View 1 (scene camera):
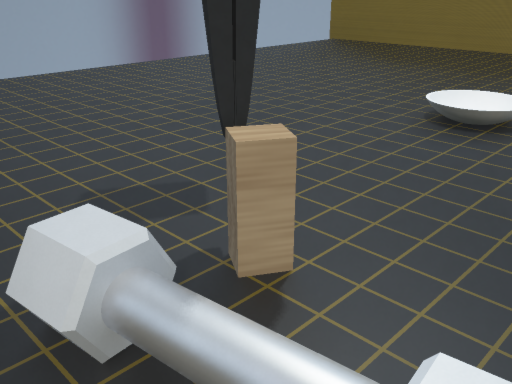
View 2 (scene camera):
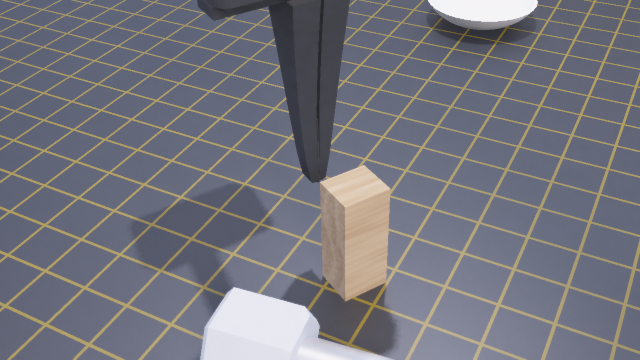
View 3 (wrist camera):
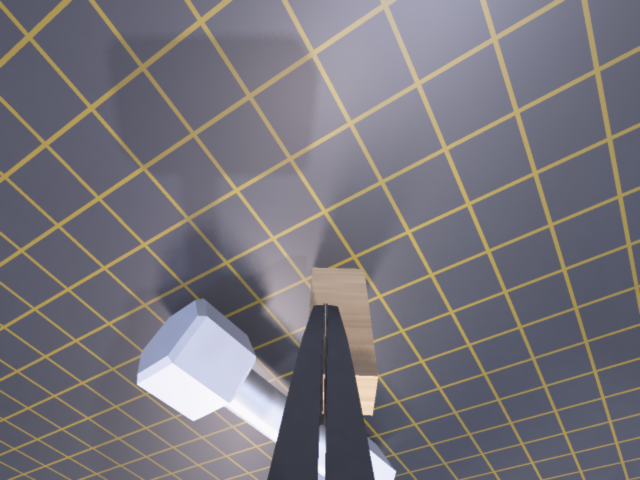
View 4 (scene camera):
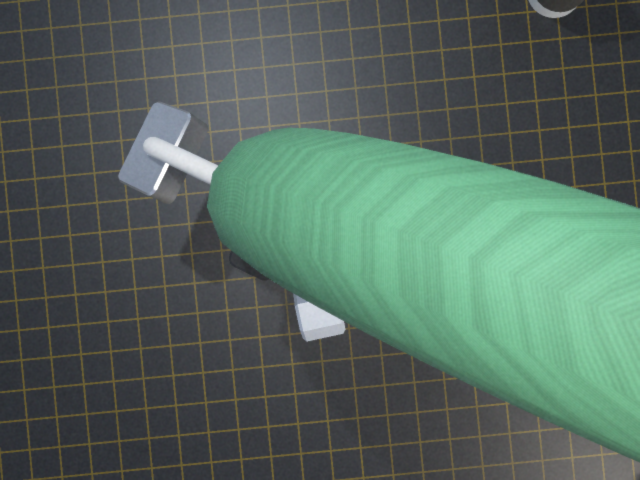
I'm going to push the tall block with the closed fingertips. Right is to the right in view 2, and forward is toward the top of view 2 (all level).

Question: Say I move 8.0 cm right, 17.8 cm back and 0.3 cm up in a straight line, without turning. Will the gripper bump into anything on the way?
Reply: Yes.
